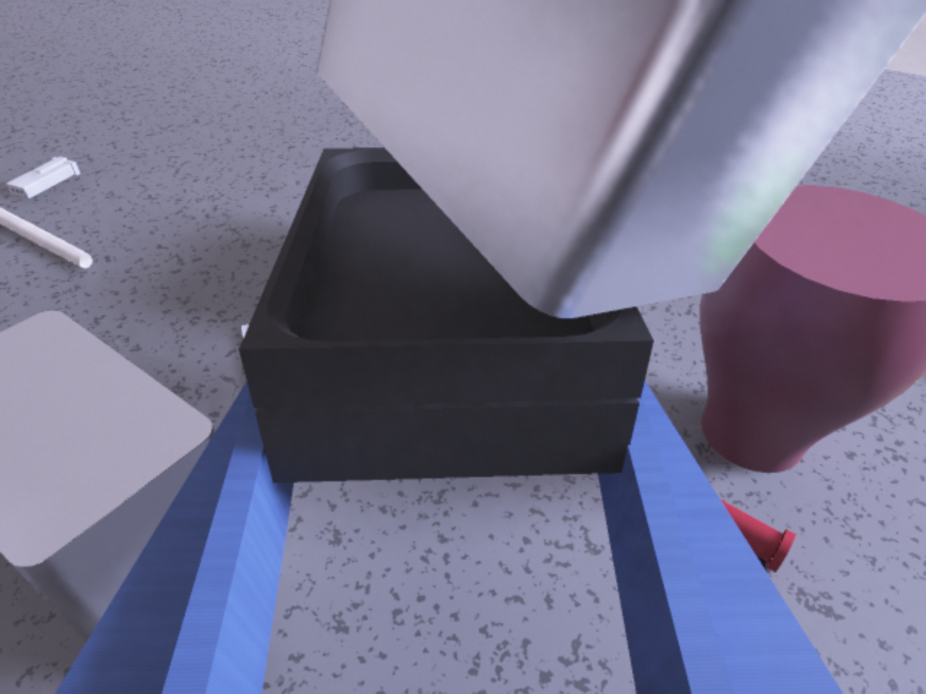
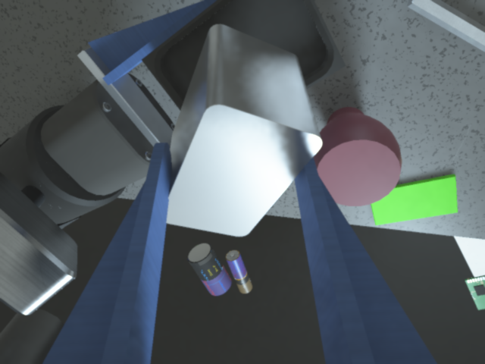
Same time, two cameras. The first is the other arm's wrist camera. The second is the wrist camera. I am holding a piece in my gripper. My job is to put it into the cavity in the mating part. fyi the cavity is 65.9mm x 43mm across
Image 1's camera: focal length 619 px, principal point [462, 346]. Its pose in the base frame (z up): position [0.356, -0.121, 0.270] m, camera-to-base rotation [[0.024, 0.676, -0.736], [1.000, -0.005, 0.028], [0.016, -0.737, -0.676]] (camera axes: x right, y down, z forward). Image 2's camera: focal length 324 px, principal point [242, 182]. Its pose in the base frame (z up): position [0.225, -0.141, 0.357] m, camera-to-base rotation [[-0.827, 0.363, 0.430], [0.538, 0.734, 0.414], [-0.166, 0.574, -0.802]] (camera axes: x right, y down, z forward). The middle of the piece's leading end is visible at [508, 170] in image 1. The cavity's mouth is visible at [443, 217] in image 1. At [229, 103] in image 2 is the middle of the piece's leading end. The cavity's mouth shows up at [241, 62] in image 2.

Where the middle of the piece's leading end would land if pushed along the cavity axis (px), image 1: [504, 247]

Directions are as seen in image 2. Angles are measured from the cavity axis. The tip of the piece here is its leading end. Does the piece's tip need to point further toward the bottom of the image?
Yes

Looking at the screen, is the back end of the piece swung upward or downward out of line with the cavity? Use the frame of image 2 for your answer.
downward
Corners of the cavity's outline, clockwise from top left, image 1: [337, 153], [543, 151], [621, 326], [271, 333]

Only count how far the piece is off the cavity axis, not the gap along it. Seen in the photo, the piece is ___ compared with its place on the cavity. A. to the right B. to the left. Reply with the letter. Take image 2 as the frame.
B

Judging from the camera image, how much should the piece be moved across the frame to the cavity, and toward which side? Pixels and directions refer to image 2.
4.2 mm toward the right
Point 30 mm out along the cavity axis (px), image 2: [235, 80]

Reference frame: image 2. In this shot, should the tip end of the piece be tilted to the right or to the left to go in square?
It should be tilted to the right.

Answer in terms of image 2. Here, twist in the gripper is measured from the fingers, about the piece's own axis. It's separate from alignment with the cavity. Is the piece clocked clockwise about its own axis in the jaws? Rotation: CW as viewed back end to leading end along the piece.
Yes

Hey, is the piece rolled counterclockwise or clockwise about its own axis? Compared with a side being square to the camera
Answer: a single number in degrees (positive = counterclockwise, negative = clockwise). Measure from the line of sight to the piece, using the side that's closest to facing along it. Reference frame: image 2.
-23
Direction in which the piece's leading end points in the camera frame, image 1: [-0.33, 0.72, 0.61]
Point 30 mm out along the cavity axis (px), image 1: [440, 14]
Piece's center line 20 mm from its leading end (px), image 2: [230, 135]

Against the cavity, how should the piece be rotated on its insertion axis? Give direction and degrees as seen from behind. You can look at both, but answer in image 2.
Clockwise 33°

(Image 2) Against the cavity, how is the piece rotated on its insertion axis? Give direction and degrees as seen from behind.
Anticlockwise 33°
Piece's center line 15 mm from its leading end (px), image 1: [553, 64]
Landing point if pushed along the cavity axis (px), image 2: [232, 94]

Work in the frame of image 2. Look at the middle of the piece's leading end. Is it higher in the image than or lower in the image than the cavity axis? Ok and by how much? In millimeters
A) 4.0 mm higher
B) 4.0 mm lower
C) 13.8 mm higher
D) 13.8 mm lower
D

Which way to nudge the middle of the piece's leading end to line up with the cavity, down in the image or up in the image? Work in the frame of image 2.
Up
